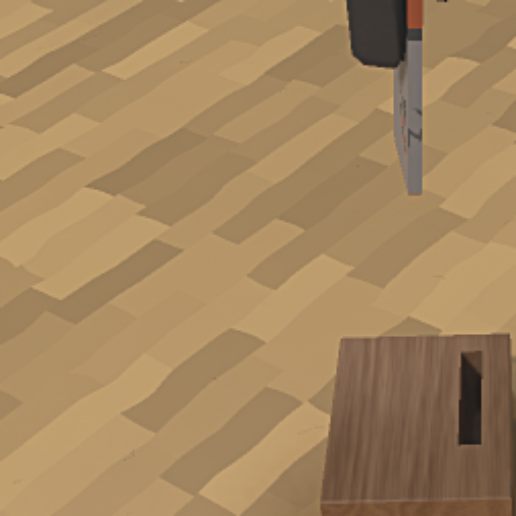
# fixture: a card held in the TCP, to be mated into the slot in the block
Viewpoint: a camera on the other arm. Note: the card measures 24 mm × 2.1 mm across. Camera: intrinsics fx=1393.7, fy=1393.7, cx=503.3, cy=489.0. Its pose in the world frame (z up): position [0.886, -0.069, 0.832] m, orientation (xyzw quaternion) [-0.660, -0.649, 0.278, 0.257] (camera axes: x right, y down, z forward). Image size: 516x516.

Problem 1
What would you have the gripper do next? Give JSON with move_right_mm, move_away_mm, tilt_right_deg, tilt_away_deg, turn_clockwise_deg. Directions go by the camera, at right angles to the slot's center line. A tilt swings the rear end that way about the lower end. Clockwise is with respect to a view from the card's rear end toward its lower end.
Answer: {"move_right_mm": 7.6, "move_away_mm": -0.7, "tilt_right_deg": -5, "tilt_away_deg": -11, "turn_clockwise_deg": 9}
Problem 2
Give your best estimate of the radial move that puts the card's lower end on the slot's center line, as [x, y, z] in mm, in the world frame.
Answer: [0.1, 7.6, 0.0]
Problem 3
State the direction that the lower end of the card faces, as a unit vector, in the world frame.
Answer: [0.20, -0.07, -0.98]
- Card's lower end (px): (407, 166)
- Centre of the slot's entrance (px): (470, 396)
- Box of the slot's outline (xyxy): [458, 351, 482, 445]
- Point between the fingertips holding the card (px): (405, 27)
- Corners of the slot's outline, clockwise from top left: (460, 351), (482, 351), (480, 444), (458, 445)
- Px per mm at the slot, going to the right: 5.4
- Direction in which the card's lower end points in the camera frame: [-0.04, 0.83, 0.56]
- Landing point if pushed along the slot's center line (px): (429, 397)
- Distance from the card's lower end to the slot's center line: 7.6 mm
